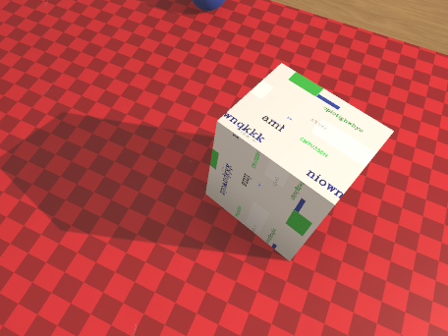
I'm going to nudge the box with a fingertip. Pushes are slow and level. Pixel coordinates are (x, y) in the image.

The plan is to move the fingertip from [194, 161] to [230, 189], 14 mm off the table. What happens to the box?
It slides, and turns counterclockwise by about 20° (seen from above).
